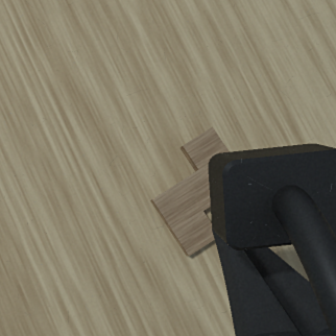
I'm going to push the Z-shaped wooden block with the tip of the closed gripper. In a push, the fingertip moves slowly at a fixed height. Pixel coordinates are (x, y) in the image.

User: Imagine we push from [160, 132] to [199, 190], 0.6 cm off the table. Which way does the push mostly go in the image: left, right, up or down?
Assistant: down

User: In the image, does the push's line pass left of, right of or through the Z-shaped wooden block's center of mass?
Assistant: Through it

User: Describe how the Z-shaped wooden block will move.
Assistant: It slides along with almost no turn.
